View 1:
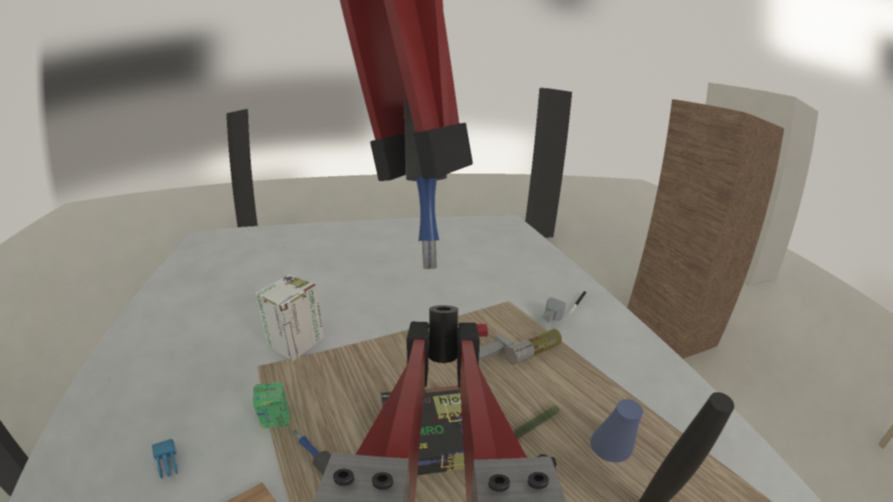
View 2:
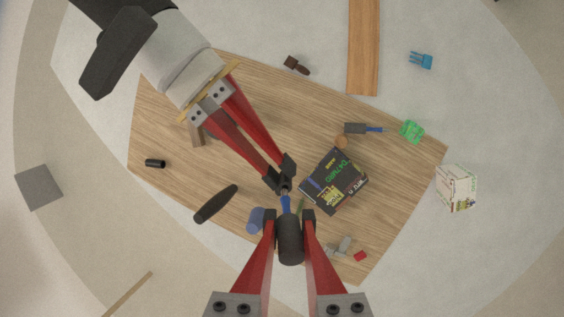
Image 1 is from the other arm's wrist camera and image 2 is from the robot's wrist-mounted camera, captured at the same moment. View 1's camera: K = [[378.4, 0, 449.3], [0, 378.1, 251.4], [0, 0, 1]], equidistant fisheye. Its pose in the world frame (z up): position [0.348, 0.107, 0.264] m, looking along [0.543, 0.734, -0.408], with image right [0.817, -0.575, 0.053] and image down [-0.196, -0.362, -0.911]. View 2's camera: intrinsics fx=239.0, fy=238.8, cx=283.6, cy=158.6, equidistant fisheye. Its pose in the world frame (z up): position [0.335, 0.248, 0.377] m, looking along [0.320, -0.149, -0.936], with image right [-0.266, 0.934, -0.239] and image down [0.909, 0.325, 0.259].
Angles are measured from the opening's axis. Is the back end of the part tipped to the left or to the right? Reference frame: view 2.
right
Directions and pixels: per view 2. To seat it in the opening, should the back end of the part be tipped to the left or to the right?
left
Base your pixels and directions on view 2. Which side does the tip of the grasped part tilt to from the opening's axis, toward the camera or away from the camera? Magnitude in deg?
Toward, 1°
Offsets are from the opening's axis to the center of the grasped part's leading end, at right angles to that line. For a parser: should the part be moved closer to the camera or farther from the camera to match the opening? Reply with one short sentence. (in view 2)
It should be moved farther from the camera.
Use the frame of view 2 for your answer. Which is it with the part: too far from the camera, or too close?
Too close to the camera, 9.9 mm.
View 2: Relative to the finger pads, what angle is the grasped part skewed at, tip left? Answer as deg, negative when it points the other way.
5
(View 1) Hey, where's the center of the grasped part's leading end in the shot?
(429, 268)
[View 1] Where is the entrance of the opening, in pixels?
(443, 308)
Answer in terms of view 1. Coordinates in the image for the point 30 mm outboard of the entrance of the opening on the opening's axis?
(445, 242)
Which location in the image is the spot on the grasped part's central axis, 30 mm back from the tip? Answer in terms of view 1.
(427, 197)
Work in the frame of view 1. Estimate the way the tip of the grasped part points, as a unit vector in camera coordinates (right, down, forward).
[0.04, 1.00, 0.05]
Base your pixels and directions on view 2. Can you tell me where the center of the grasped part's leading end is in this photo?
(284, 191)
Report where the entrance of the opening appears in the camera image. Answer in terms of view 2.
(285, 187)
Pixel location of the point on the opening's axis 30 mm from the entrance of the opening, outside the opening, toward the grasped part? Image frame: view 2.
(284, 207)
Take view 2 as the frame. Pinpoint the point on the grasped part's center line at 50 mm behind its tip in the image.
(289, 233)
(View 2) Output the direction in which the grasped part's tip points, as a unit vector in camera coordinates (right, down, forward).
[-0.07, -0.48, 0.87]
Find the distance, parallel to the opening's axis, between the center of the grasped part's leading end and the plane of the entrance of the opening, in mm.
19.6 mm
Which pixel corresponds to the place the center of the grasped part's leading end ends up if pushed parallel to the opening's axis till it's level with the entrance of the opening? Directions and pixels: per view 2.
(284, 178)
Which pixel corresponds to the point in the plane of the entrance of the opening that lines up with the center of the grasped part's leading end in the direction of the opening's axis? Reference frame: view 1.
(429, 313)
